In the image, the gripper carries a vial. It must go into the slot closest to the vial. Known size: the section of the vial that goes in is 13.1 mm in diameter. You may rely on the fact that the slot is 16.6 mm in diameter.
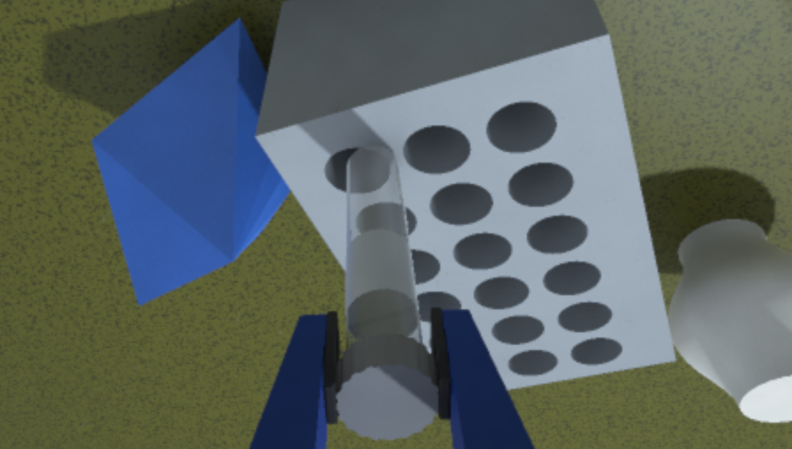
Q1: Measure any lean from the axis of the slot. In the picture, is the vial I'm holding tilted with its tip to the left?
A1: Yes
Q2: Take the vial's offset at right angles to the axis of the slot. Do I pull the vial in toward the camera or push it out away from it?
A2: Push it out away from the camera, 3.6 mm.
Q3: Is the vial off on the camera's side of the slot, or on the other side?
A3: the camera's side
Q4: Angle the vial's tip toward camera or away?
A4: toward
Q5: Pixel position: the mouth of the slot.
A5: (357, 171)
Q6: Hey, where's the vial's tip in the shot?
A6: (373, 166)
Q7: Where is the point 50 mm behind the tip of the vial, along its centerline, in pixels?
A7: (381, 304)
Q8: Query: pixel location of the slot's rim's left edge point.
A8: (324, 170)
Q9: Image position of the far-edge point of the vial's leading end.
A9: (372, 186)
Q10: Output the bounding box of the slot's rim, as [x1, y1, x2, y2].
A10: [324, 147, 390, 193]
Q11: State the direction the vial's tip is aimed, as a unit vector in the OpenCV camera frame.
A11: [-0.03, -0.43, 0.90]
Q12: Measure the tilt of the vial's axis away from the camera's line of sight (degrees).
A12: 30 degrees
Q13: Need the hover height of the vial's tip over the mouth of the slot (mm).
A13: 1.7 mm
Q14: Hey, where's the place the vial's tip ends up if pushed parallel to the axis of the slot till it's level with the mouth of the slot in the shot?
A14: (373, 161)
